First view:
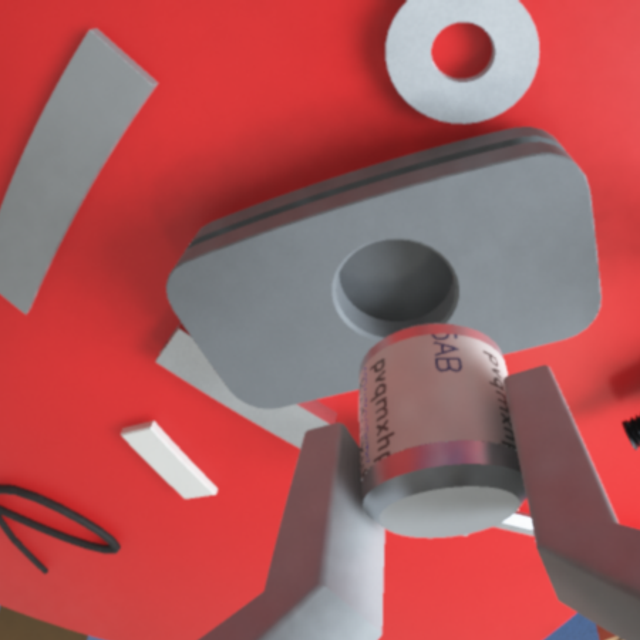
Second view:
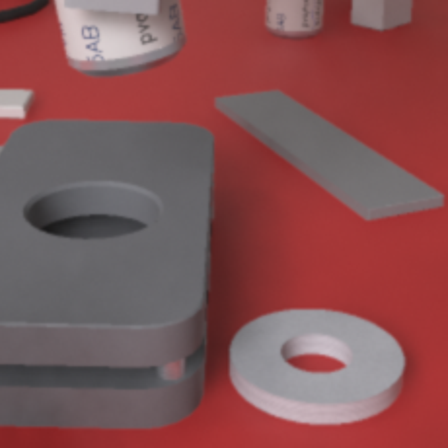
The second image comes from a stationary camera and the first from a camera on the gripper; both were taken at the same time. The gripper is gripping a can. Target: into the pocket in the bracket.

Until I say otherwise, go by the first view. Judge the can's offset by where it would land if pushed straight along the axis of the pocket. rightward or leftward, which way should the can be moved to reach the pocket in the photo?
leftward

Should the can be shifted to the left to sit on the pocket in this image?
Yes

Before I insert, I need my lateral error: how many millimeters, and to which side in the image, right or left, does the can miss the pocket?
6 mm, right

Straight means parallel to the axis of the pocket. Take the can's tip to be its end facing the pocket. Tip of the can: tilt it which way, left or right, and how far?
3° to the right

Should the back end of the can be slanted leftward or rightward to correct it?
It should be slanted leftward.

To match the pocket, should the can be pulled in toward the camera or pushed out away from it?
Pushed out

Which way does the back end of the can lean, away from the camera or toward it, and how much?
Away from the camera, 10 degrees.

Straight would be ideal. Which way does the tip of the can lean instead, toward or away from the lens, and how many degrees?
Toward the lens, 10°
